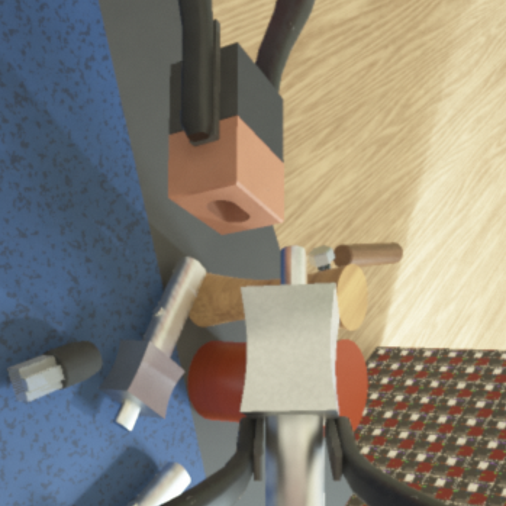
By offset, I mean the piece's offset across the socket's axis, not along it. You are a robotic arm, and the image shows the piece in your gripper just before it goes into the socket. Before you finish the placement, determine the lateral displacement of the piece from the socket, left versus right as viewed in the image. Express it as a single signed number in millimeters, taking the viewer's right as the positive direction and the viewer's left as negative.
+11.9 mm

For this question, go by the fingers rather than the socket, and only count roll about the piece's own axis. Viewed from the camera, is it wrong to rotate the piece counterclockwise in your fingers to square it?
Yes

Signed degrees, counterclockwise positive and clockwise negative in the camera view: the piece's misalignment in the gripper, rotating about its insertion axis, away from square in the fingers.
7°

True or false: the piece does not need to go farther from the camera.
True

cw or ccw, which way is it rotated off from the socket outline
cw
